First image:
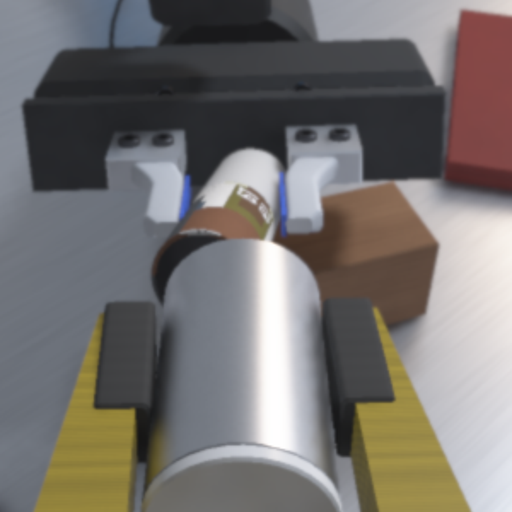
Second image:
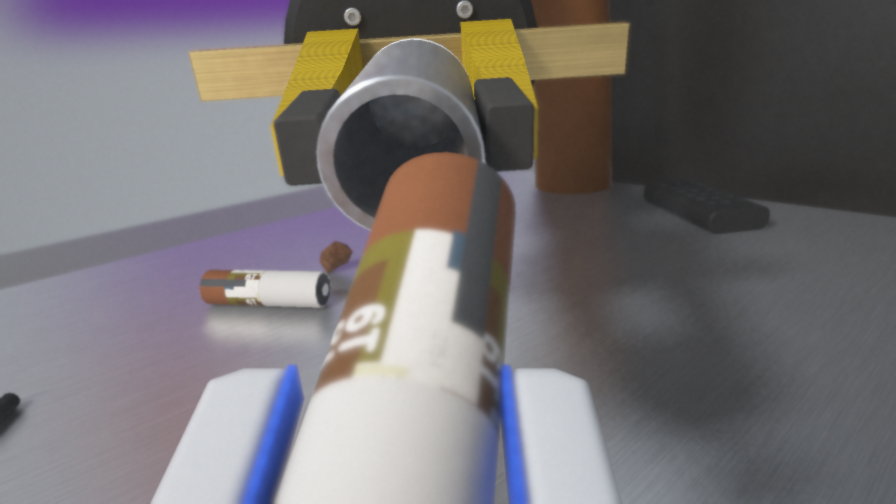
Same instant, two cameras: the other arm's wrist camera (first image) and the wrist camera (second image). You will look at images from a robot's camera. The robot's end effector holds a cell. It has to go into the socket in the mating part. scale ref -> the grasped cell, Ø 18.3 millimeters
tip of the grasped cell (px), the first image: [200, 279]
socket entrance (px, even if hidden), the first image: [242, 300]
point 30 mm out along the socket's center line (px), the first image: [242, 203]
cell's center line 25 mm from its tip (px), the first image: [224, 236]
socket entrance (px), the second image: [400, 162]
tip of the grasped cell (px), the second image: [449, 206]
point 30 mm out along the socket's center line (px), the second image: [379, 252]
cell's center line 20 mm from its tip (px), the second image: [426, 318]
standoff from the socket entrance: 10 mm
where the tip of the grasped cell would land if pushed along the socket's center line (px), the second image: [449, 181]
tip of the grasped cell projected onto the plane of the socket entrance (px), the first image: [198, 316]
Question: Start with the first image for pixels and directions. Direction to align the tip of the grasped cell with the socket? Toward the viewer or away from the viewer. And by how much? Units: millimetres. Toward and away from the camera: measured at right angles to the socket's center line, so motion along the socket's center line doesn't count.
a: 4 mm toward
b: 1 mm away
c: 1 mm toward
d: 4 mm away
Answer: a
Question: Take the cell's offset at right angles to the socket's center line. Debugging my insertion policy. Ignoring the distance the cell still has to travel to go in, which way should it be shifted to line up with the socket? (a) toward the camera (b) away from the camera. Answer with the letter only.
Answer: a
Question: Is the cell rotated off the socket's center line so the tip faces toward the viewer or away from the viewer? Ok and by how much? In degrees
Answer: 16.4 deg toward
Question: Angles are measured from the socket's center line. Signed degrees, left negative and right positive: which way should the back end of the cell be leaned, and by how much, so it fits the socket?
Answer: -9.1°
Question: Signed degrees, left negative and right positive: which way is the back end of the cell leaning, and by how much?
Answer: +9.1°
